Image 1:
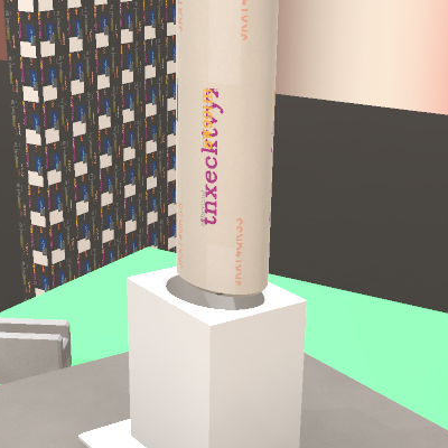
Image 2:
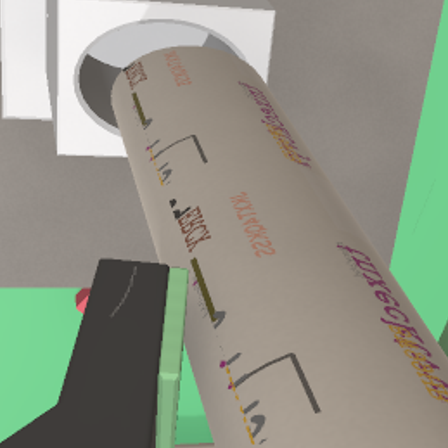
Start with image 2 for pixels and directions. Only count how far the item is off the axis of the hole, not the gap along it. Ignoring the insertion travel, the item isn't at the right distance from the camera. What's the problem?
It's too far from the camera.

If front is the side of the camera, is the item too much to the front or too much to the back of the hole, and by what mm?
Too much to the back, 2.5 mm.

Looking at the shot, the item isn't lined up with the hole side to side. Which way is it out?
Right

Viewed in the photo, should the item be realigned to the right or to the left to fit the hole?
Left
